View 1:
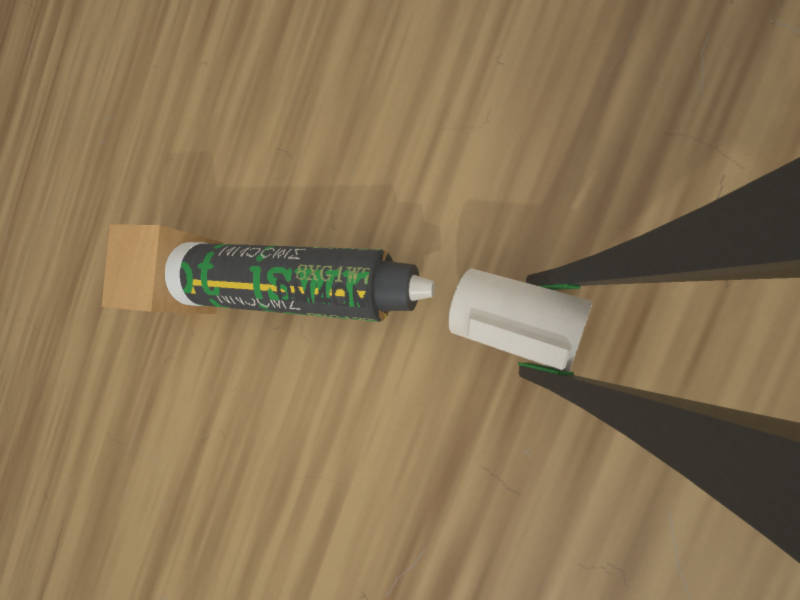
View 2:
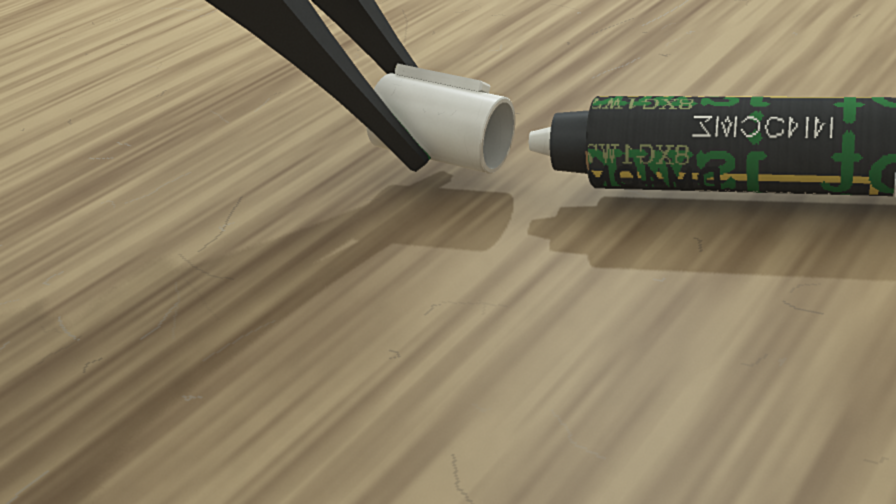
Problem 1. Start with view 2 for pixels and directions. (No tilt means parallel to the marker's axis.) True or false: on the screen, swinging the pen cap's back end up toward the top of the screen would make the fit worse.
True

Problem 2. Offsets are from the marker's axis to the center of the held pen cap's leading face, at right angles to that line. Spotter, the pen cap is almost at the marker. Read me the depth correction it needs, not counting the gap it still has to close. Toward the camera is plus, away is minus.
+2.4 mm

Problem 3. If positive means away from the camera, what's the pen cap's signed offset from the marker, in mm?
+2.4 mm

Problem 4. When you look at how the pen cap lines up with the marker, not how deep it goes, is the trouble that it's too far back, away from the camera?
Yes

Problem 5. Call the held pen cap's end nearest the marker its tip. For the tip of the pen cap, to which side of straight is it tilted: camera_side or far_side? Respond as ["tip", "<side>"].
["tip", "camera_side"]

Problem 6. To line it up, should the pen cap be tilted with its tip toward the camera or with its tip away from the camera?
Tilt it 9.5° with its tip away from the camera.

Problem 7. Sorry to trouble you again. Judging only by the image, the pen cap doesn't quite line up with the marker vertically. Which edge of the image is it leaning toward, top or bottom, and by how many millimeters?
Top, 1.1 mm
